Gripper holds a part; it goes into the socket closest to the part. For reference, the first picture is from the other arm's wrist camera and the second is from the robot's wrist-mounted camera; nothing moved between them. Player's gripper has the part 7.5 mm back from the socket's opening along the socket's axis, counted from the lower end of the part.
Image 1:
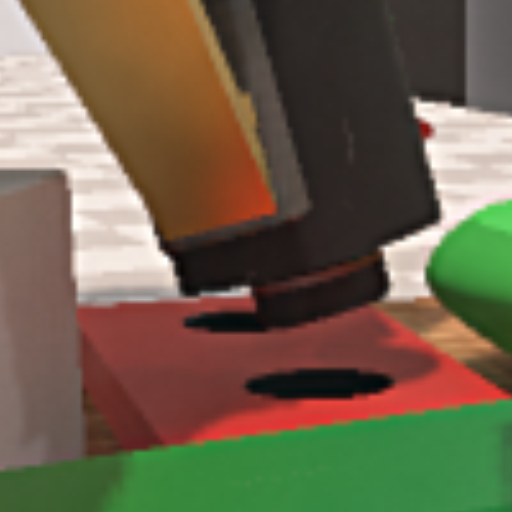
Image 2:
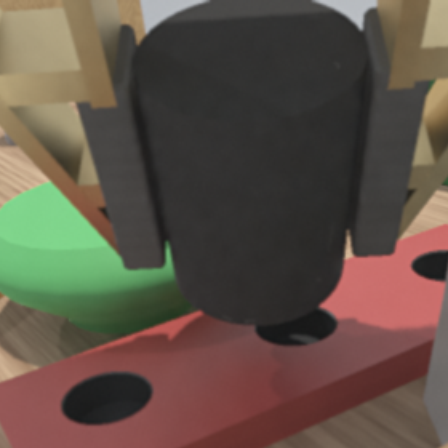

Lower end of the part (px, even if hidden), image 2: (259, 294)

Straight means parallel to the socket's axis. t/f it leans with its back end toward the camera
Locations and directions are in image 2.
true

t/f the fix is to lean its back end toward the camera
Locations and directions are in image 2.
false
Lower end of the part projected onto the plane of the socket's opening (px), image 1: (328, 371)
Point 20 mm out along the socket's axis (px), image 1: (316, 213)
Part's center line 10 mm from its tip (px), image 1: (304, 229)
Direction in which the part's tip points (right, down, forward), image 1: [0.27, 0.93, 0.26]
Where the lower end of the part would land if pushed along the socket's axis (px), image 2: (262, 329)
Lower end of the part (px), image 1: (327, 310)
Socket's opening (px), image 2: (295, 324)
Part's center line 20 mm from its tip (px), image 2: (255, 191)

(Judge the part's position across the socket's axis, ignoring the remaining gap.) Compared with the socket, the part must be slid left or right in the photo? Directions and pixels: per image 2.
Right
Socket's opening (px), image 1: (320, 383)

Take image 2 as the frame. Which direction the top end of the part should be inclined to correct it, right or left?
It should be inclined to the left.

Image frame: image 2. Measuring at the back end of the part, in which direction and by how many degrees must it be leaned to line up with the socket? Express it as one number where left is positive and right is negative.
+2°
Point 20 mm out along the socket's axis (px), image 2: (293, 219)

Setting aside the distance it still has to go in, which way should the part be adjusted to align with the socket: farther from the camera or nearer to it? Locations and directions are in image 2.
Farther

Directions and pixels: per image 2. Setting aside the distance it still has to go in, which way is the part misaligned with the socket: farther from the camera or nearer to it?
Nearer

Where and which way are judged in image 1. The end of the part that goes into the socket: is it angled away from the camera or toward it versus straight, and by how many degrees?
Toward the camera, 3°

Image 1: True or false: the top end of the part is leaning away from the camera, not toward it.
True

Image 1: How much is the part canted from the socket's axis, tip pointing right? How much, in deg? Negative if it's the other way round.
+15
